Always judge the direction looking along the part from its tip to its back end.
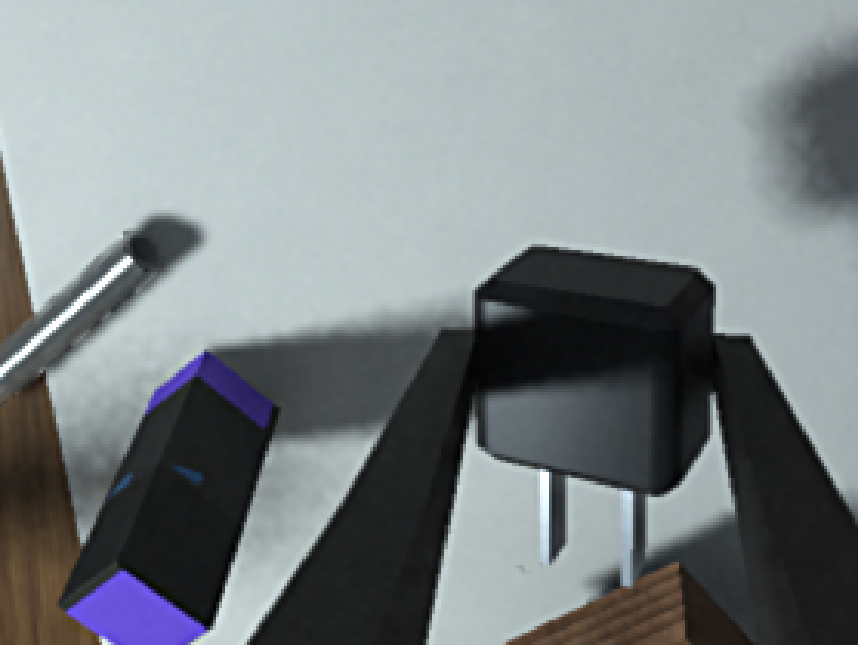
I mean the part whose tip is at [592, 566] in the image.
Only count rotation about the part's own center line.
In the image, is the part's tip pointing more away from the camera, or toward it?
away

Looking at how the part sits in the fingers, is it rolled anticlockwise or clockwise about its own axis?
anticlockwise

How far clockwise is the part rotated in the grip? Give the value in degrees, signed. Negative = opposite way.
-20.9
